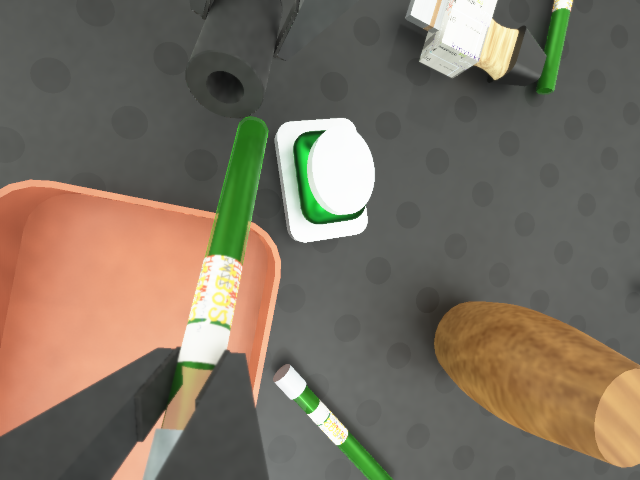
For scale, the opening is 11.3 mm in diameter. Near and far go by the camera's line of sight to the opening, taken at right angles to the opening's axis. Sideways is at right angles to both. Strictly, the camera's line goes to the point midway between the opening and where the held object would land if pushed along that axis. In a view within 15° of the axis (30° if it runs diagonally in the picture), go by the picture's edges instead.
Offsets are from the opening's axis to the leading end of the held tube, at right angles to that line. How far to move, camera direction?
8 mm toward the camera.

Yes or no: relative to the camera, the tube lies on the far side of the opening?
Yes

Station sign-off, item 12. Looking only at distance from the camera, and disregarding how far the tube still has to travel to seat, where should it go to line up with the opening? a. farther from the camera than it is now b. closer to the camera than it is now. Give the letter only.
b

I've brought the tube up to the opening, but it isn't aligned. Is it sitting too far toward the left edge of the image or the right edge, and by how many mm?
The right edge, 11 mm
